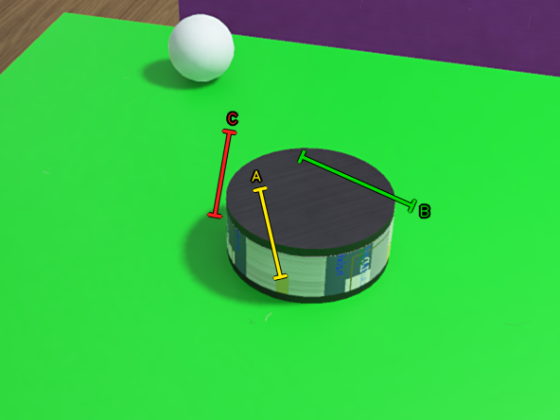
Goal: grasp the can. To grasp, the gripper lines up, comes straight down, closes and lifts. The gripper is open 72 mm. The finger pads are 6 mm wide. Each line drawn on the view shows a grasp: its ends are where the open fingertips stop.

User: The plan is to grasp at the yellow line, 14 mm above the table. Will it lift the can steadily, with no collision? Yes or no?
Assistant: No
